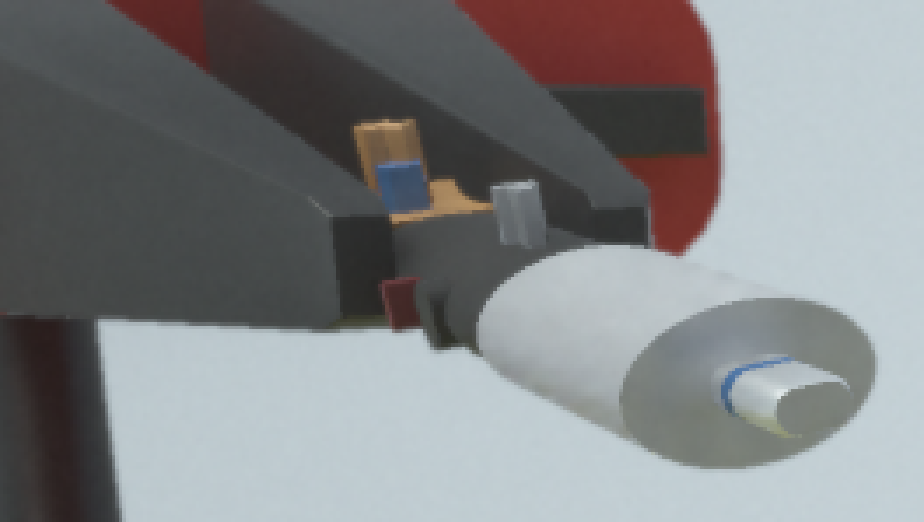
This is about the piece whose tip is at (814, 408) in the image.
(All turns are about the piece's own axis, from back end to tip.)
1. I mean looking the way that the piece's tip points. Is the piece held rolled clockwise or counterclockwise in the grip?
Clockwise
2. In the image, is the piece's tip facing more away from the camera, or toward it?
Toward
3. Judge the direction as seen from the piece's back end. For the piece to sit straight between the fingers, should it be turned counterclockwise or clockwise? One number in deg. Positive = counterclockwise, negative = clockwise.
7
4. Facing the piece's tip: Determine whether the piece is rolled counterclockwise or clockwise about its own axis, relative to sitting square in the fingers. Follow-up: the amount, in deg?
7° counterclockwise
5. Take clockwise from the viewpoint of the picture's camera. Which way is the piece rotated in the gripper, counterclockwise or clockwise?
Counterclockwise
